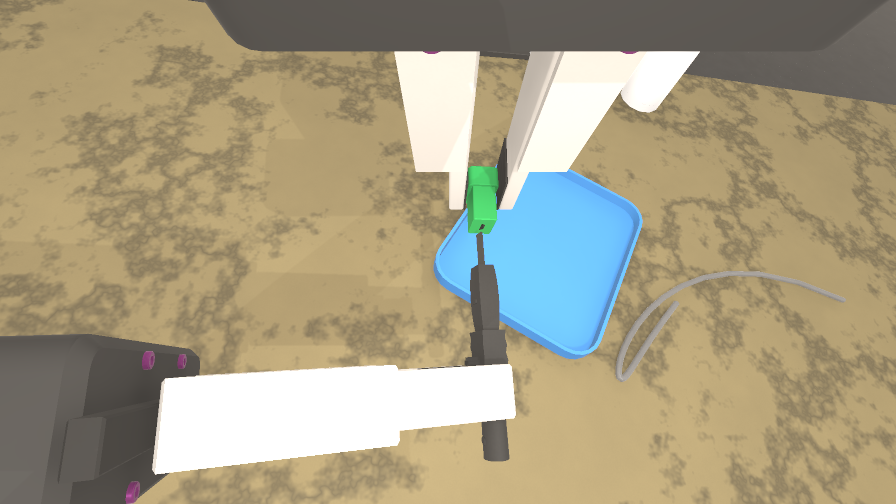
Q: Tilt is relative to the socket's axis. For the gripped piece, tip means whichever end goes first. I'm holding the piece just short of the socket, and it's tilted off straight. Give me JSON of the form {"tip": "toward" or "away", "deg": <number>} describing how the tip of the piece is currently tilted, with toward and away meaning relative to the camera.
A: {"tip": "toward", "deg": 7}

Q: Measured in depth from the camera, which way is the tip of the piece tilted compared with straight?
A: Toward the camera

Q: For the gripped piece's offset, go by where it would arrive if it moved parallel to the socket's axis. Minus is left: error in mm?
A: -1 mm

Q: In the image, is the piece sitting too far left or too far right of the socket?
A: Left

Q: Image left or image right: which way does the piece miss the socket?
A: Image left
